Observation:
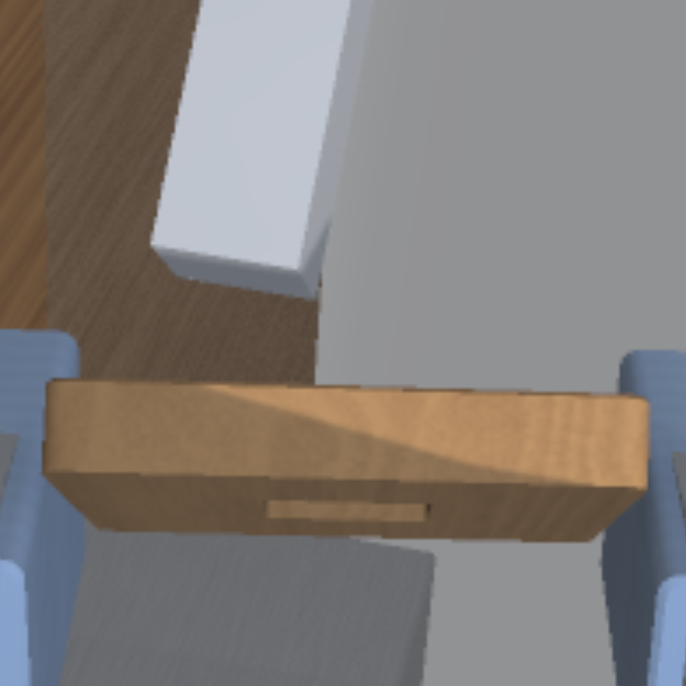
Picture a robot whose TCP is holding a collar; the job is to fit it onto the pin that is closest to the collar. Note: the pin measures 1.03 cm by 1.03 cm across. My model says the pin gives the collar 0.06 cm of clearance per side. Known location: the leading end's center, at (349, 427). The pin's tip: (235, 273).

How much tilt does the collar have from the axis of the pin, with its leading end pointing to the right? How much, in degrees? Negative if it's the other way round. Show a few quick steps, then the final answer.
Leading end at (349, 427)
10 mm back along its center line: (345, 568)
If it were straight, that would be at (323, 566)
The difference has a component of 22.0 px to the right
At about 14.25 px/mm, that's 22.0 / 14.25 = 1.5 mm
Its back end leans asin(1.5 / 10) = 9° that way, so its leading end points to the left
Answer: -9
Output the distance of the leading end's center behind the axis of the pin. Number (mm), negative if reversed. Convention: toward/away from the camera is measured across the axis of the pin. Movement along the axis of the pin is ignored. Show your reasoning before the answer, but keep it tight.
Leading end at (349, 427), pin at (235, 273)
Gap along the axis ≈ 9.2 mm
Pushed straight on, it lands at (373, 302)
Its miss has a component of 1.8 px away from the viewer
Scale that way ≈ 2.56 px/mm
Offset = 1.8 / 2.56 = 0.7 mm
Answer: +0.7
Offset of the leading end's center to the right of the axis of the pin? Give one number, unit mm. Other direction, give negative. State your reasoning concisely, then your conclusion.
Leading end at (349, 427), pin at (235, 273)
Gap along the axis ≈ 9.2 mm
Pushed straight on, it lands at (373, 302)
Its miss has a component of 141.0 px to the right
Scale that way ≈ 14.1 px/mm
Offset = 141.0 / 14.1 = 10.0 mm
Answer: +10.0
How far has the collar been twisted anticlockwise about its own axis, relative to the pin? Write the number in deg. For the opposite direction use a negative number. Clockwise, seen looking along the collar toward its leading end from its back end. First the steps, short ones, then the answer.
Across its leading end, its midline runs from (76, 419) to (617, 435)
Matched to the pin, that would run from (81, 424) to (619, 431)
So it's rolled about 6° clockwise
Answer: -6
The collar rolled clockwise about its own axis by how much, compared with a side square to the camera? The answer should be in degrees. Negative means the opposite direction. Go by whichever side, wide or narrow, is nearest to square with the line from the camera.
0
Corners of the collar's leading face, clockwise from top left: (42, 375), (652, 394), (589, 468), (103, 455)
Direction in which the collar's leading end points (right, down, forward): [0.02, -0.99, 0.17]
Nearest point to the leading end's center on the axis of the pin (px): (210, 399)
